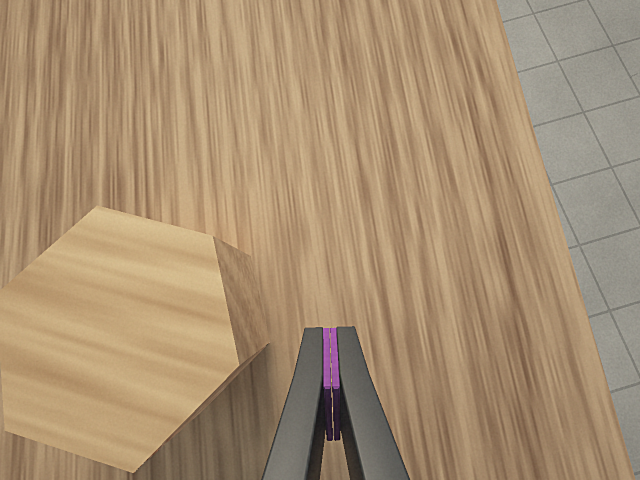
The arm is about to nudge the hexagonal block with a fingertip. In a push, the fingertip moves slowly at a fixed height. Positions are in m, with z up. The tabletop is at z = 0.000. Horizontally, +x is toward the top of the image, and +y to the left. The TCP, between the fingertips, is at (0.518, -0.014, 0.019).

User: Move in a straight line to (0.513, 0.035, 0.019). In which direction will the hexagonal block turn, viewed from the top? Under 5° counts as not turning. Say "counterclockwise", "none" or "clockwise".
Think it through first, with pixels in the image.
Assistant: The push goes from (330, 354) to (170, 370).
In the image, it goes mostly left.
The center of mass is at (157, 322).
The push's line passes below the center of mass.
Pushing left, below the center of mass, turns it clockwise.
Answer: clockwise

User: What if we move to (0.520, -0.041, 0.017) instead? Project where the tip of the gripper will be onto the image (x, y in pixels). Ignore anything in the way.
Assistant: (417, 344)

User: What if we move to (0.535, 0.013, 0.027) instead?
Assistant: (238, 297)
